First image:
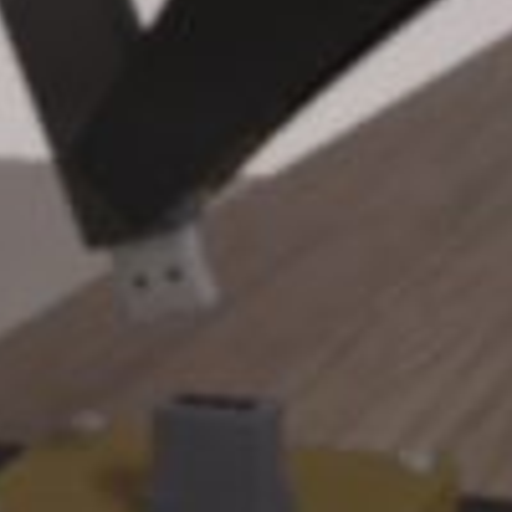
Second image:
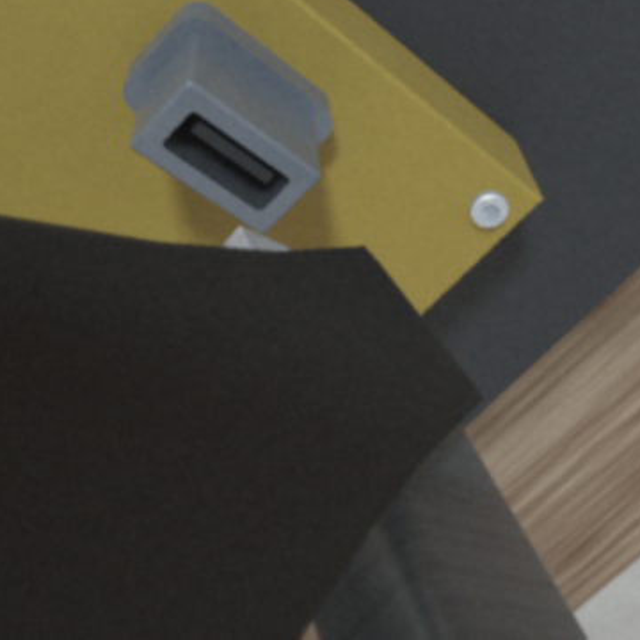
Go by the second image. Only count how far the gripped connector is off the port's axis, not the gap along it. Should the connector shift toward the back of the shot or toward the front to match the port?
Toward the front
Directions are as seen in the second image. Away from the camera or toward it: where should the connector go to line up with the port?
Toward it
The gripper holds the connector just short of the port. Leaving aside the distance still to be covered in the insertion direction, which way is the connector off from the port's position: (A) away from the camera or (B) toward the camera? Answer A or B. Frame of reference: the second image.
A
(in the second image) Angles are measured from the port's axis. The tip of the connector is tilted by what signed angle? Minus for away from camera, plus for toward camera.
+6°
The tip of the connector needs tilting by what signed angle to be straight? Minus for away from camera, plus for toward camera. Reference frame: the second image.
-6°
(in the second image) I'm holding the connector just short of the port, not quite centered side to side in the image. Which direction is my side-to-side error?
Rightward.
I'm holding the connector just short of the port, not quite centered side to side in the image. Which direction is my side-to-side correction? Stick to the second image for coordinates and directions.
Leftward.
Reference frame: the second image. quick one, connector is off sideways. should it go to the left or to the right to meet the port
to the left
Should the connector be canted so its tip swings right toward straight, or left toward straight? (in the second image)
Right
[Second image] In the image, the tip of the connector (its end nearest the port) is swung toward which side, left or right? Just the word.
left
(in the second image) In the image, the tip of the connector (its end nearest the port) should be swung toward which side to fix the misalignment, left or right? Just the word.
right
